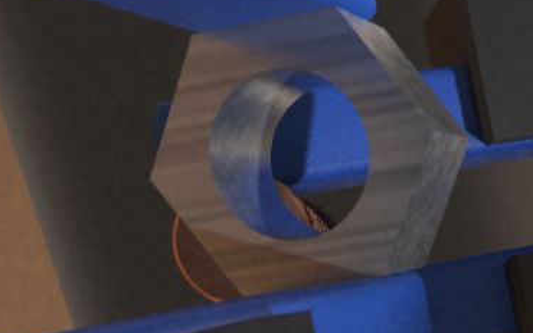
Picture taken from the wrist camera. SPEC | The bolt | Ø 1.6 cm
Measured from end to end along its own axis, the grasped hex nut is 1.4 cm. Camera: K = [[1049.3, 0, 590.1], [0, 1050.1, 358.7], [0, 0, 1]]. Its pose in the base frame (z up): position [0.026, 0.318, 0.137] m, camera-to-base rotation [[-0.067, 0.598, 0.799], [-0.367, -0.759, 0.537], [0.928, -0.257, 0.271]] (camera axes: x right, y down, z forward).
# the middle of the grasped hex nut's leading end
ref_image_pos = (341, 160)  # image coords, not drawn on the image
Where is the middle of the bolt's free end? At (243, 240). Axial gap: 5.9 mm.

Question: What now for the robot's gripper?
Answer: Tilt the grasped hex nut's back end 19.4 degrees to the right and 4.6 degrees toward the top of the picture, pivoting on its leading end. Move the grasped hex nut 11.3 mm to the left and 8.6 mm toward the bottom of the picture. Then push it straight on.

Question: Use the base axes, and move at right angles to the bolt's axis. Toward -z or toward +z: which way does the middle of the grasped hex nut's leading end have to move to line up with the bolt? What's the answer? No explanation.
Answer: -z

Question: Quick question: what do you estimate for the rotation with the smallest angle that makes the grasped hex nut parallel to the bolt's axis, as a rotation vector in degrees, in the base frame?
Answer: [-13, 15, 0]

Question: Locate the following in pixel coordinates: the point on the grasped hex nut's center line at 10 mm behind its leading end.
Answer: (303, 156)

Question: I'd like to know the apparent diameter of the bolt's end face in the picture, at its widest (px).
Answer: 133 px

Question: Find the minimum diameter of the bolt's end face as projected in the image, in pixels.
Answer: 126 px

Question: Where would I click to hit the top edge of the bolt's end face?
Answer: (241, 176)

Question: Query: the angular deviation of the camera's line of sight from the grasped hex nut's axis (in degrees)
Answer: 21.8 degrees

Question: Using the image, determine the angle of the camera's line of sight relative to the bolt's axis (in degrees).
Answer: 7.7 degrees

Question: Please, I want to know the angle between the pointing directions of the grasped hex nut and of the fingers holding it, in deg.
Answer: 0.0 degrees

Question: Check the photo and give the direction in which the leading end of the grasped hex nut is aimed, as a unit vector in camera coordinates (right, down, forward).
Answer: [0.15, -0.15, 0.98]

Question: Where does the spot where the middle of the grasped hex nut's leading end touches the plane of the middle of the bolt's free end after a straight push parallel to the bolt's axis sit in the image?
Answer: (343, 166)

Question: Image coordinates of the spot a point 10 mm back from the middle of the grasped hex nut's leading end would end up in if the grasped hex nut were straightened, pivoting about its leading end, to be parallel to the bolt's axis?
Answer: (337, 148)
